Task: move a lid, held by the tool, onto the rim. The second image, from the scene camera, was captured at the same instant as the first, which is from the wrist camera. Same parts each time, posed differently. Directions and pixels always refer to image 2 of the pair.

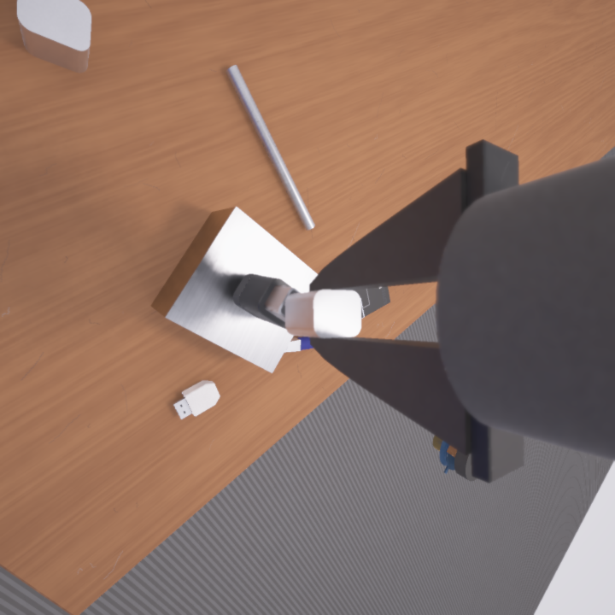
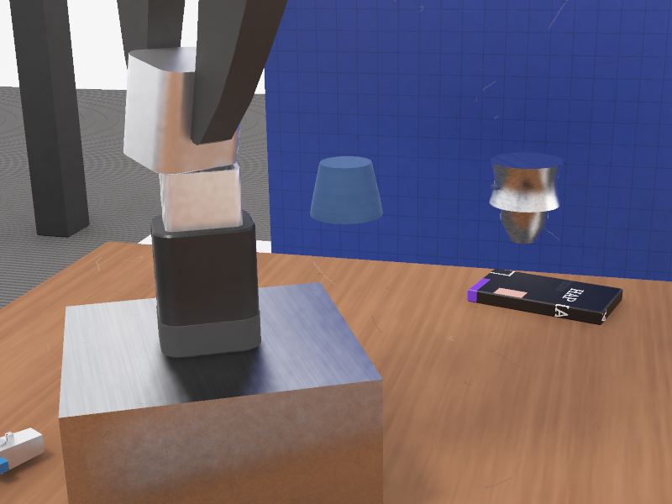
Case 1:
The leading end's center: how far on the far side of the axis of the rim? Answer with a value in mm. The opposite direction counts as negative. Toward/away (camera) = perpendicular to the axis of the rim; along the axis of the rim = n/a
-0.2
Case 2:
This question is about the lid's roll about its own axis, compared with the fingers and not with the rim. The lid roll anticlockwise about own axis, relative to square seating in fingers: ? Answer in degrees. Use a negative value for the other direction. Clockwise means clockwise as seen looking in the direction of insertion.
0
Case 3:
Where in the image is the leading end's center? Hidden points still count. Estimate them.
[180, 156]
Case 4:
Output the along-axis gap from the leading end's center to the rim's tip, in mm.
3.0

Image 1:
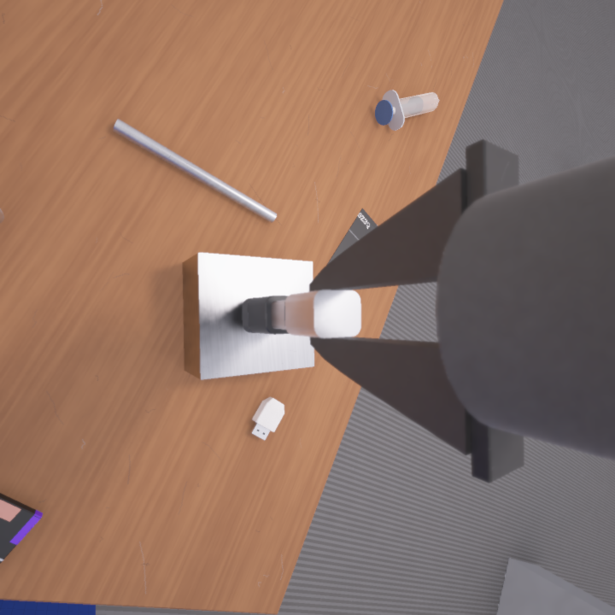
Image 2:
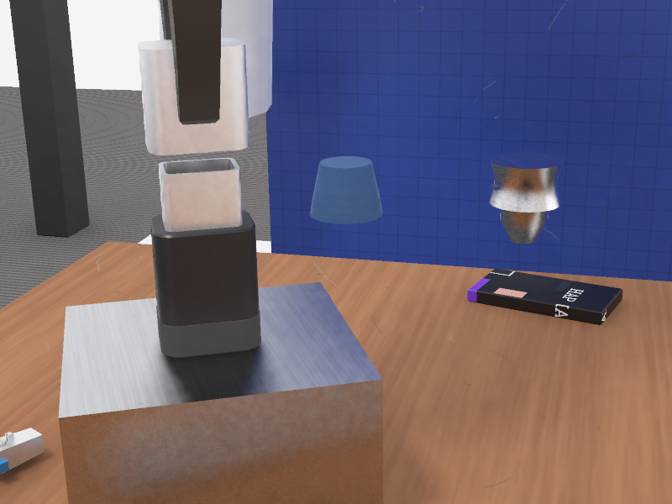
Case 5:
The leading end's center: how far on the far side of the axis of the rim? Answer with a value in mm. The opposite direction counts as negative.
0.0
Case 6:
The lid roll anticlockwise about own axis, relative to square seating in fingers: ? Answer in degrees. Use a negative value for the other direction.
0
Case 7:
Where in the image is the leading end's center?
[197, 144]
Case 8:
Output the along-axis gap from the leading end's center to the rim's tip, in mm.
6.1
